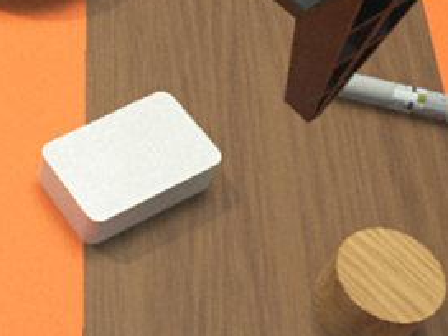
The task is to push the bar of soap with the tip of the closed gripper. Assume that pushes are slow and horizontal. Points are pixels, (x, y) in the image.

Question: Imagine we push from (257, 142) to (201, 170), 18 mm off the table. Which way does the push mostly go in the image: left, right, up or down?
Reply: left

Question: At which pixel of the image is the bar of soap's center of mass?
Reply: (127, 166)

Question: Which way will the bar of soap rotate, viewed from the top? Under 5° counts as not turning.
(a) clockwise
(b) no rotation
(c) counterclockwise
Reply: a
